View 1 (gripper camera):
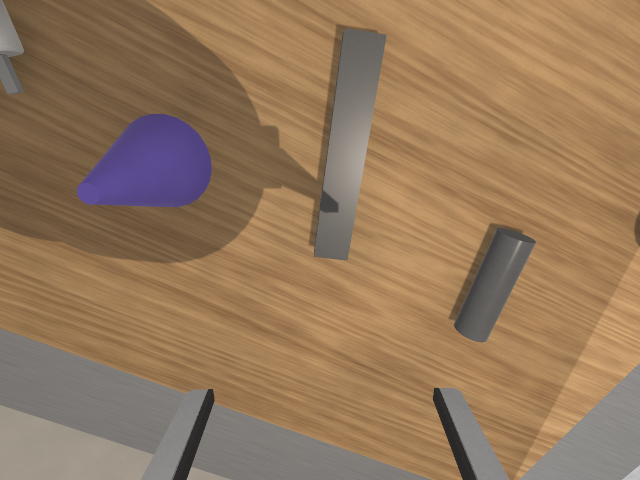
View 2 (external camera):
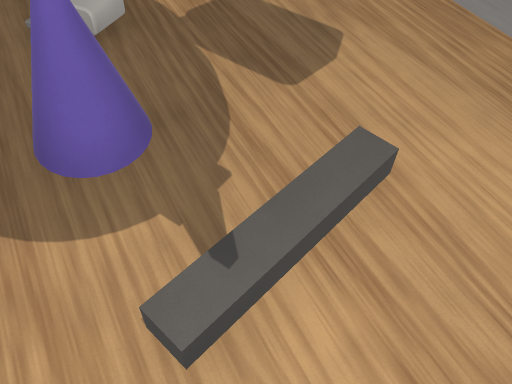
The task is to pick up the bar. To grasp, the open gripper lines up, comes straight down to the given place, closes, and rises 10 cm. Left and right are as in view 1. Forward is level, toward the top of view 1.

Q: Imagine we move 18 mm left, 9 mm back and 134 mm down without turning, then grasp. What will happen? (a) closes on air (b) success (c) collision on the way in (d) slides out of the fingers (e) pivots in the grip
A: c

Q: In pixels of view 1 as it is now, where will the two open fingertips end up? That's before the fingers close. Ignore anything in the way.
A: [246, 242] and [341, 241]
